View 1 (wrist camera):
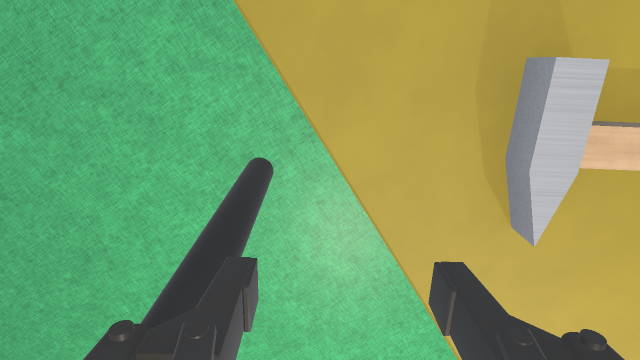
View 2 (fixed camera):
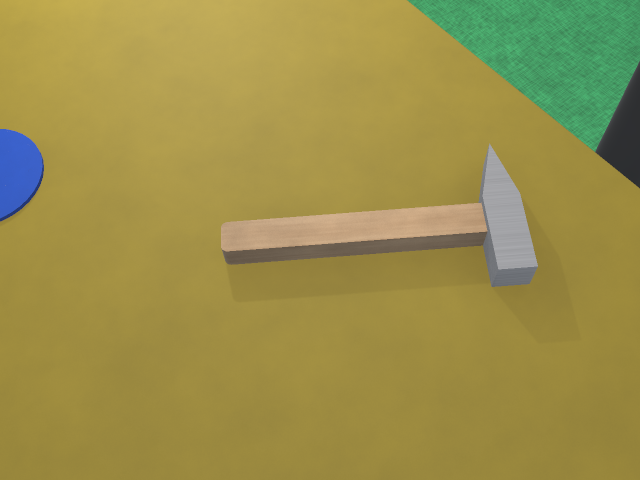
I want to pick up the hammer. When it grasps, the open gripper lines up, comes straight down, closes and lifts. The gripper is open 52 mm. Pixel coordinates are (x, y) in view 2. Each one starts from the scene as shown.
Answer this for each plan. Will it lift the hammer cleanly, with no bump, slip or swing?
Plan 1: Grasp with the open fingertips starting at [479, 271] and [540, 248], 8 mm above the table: No
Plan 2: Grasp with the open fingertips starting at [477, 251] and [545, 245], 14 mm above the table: Yes
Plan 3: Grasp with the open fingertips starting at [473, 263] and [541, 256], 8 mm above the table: Yes
